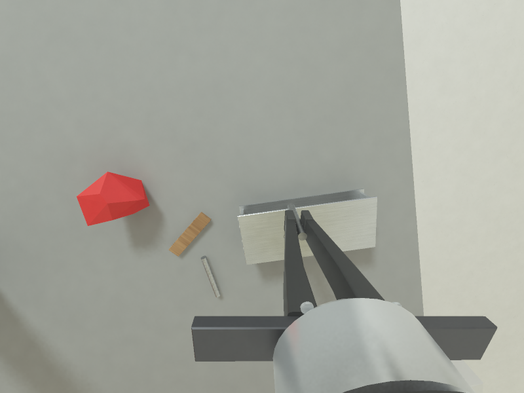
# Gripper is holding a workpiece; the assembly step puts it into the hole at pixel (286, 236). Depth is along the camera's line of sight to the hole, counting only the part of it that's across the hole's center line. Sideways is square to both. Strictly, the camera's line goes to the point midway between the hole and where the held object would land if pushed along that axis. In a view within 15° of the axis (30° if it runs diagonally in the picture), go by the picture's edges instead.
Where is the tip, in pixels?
(290, 206)
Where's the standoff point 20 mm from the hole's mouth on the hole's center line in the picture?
(289, 246)
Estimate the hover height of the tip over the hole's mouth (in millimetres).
1.6 mm
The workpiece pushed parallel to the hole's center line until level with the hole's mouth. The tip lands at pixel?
(290, 205)
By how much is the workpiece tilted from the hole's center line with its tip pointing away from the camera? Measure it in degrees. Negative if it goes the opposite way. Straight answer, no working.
-1
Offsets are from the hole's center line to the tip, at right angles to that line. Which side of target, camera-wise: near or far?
Near.
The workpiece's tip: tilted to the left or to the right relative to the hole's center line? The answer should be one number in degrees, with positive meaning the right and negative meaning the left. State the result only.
2
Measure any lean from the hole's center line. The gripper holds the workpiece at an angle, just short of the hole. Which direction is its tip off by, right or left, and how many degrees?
Right, 2 degrees
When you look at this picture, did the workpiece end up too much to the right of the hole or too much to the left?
right
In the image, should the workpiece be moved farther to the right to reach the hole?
No
